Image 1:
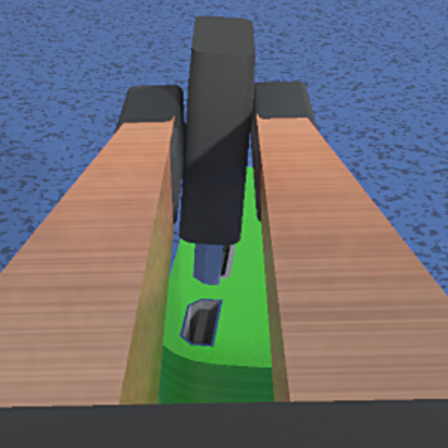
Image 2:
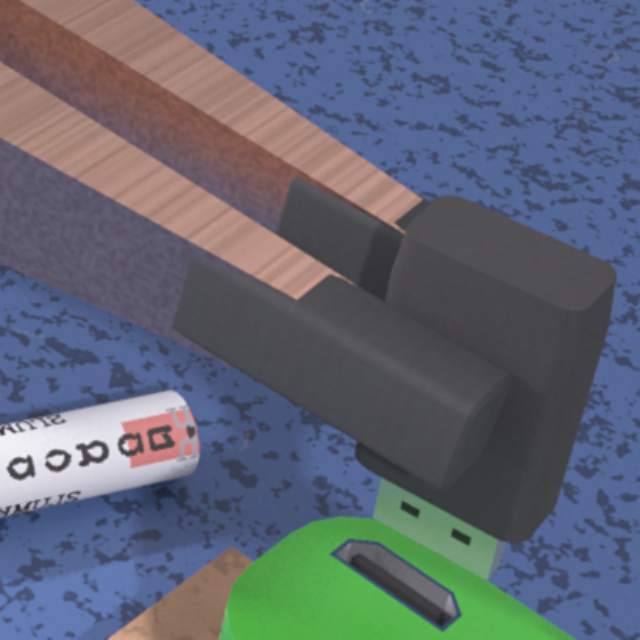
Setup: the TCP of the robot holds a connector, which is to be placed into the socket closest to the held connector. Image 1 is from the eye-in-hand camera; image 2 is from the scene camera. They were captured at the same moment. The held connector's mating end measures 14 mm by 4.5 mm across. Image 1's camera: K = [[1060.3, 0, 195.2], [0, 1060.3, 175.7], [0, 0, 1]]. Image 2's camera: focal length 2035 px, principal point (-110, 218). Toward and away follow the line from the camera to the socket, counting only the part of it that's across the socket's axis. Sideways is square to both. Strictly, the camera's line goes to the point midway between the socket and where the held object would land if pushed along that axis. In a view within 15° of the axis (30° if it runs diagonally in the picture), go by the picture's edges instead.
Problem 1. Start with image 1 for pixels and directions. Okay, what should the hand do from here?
Swing the connector's top 3° left, pivoting on its lower end. Twist it 6° clockwise, as seen from its top. Shift the connector 0.9 mm left and 3.0 mm toward the camera. Then push it straight in.
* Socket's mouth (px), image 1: (201, 321)
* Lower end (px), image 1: (206, 264)
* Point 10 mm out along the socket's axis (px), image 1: (201, 269)
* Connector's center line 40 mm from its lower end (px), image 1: (223, 39)
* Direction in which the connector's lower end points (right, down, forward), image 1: [-0.06, 0.91, 0.42]
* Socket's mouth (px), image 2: (400, 579)
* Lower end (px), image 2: (438, 538)
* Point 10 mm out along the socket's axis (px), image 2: (419, 517)
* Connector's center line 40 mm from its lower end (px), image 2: (508, 257)
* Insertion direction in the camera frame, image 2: [-0.06, 0.80, 0.60]
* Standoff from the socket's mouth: 9.4 mm
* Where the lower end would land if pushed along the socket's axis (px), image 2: (420, 597)
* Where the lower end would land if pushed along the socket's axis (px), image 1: (206, 312)
